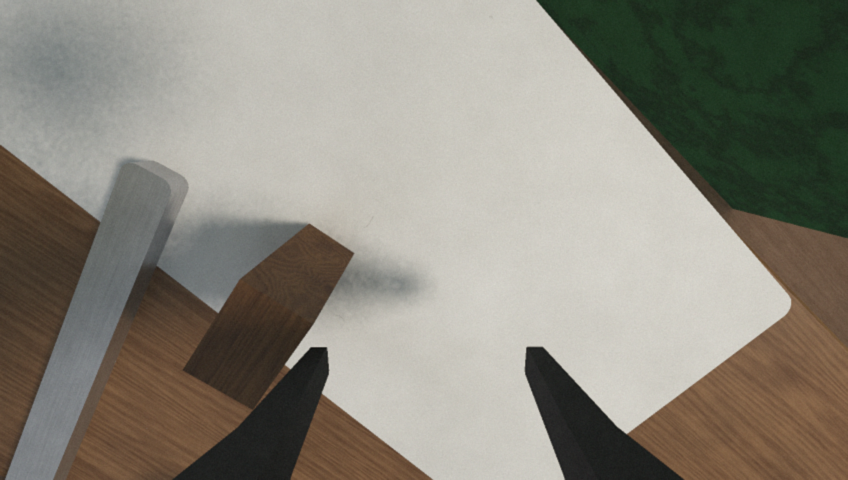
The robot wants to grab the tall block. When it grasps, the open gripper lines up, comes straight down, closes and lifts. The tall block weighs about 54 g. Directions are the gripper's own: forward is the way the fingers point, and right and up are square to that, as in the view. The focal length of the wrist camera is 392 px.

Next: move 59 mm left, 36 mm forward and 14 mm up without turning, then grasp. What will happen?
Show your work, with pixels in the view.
Open fingertips: (216, 288) and (379, 288)
Their height above the table: 29 mm
Way in: clear.
The fingers overlap it by 49 mm from their tips.
Width at the pads: 38 mm
Once gripped, the pads press on it head-on.
Weight: about 54 g
Center of mass: (286, 299), 1 mm horizontally from the middle of where it's gripped
The pads can hold that.
Answer: It's held firmly, and lifts cleanly.
